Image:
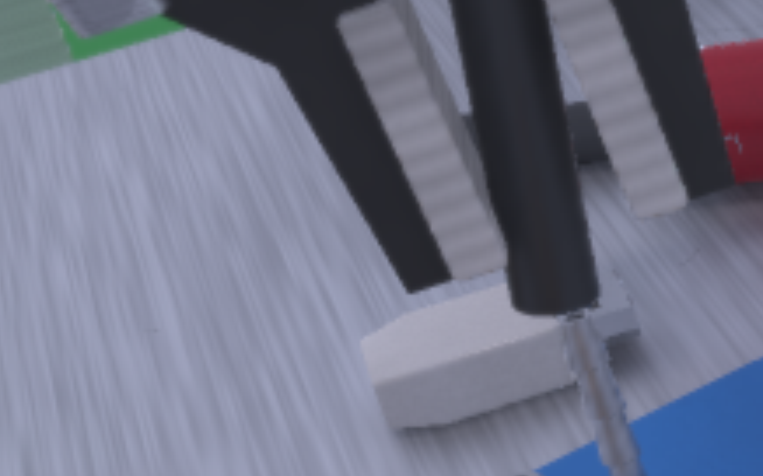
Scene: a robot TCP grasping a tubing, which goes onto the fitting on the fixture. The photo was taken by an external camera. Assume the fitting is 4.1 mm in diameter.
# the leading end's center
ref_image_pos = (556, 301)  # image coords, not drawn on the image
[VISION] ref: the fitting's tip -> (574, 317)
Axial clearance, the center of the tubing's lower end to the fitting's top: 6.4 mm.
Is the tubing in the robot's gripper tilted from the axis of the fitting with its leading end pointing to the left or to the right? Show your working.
Leading end at (556, 301)
20 mm back along its center line: (514, 87)
If it were straight, that would be at (485, 92)
The difference has a component of 29.0 px to the right
At about 11.36 px/mm, that's 29.0 / 11.36 = 2.6 mm
Its back end leans asin(2.6 / 20) = 7° that way, so its leading end points to the left
So: left
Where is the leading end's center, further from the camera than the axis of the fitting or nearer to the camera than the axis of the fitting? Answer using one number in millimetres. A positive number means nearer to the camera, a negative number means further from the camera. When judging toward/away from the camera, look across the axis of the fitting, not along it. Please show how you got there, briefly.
Leading end at (556, 301), fitting at (574, 317)
Gap along the axis ≈ 6.4 mm
Pushed straight on, it lands at (578, 364)
Its miss has a component of 46.2 px nearer to the camera
Scale that way ≈ 3.67 px/mm
Offset = 46.2 / 3.67 = 12.6 mm
So: +12.6
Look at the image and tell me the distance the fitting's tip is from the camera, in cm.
30.5 cm
